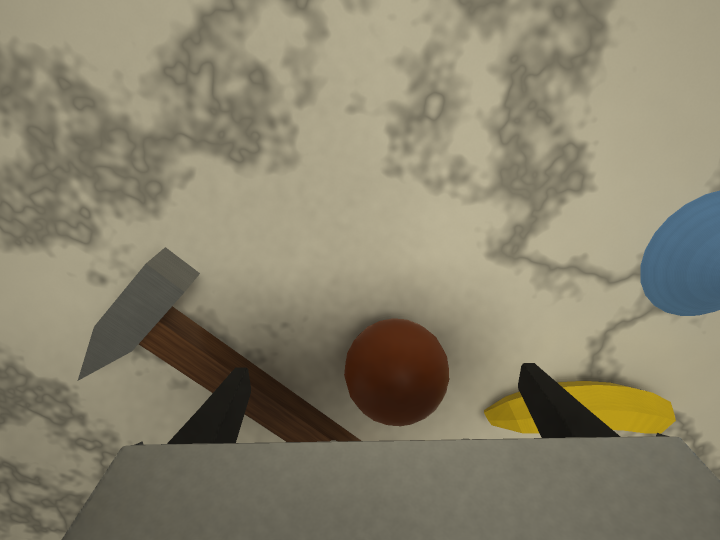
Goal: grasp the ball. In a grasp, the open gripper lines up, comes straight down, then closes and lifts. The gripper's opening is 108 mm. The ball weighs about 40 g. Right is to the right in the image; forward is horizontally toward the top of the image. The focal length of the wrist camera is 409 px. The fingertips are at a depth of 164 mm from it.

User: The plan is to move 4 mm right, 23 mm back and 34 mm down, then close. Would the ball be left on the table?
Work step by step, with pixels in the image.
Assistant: Open fingertips: (279, 372) and (495, 368)
Their height above the table: 20 mm
Way in: clear.
The fingers overlap it by 30 mm from their tips.
Width at the pads: 50 mm
Once gripped, the pads press on it head-on.
Weight: about 40 g
Center of mass: (396, 370), 3 mm horizontally from the middle of where it's gripped
The pads can hold that.
Answer: No.

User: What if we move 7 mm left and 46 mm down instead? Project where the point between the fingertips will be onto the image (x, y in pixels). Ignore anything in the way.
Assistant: (364, 318)

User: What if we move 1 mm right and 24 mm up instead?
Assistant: (391, 422)
